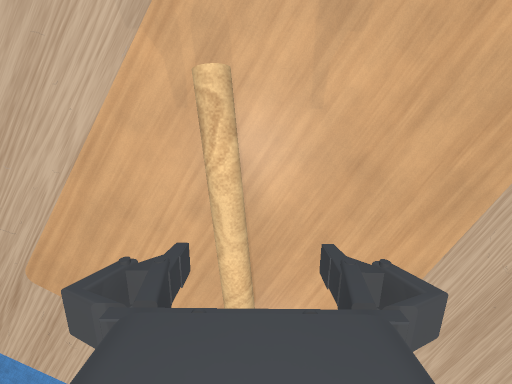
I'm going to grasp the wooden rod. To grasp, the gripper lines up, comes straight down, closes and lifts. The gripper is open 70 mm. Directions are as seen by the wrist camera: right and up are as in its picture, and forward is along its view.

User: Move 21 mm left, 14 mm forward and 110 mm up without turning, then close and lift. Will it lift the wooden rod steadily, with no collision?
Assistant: Yes.

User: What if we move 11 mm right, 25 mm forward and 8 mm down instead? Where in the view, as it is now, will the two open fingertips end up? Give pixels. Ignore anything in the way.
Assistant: (217, 257) and (326, 258)

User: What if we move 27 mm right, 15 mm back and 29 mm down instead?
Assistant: (238, 327) and (386, 329)
